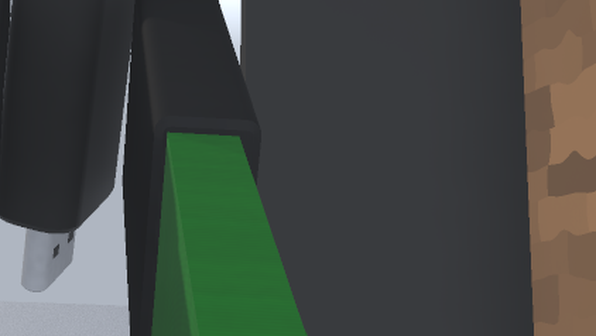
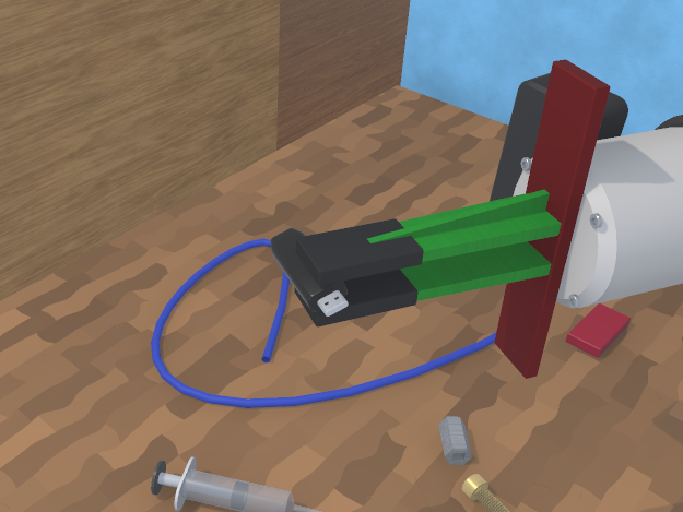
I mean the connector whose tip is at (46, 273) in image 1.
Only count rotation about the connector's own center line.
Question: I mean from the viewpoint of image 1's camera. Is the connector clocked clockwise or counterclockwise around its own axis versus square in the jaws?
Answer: Clockwise
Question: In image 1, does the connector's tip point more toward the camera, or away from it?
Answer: Away
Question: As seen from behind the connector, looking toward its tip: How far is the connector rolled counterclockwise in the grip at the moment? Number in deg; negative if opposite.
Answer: -20
